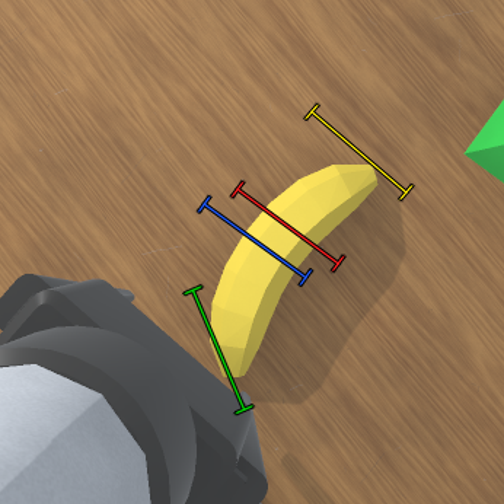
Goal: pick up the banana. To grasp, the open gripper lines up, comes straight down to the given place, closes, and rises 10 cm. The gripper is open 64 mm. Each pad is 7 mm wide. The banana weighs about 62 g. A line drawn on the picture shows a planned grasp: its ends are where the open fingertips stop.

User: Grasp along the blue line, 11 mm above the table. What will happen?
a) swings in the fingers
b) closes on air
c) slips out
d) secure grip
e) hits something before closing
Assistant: d
